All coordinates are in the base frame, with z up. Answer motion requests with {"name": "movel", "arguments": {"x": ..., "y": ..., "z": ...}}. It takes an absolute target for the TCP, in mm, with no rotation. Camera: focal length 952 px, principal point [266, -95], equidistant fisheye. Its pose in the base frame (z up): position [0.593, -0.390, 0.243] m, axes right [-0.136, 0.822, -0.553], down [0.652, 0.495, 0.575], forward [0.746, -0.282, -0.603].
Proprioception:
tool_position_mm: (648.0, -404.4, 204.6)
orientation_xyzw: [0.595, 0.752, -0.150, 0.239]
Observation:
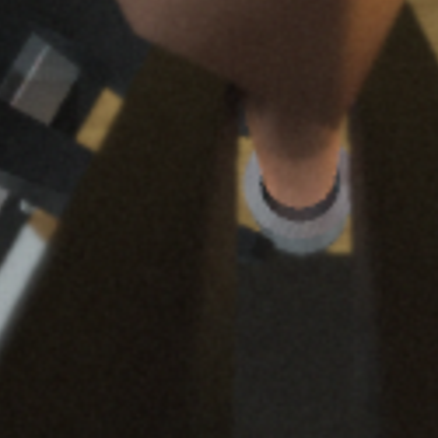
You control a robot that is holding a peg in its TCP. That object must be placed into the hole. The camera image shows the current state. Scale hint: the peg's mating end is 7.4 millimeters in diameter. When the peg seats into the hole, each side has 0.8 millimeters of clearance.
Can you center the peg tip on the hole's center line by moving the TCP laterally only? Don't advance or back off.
{"name": "movel", "arguments": {"x": 647.8, "y": -404.8, "z": 204.1}}
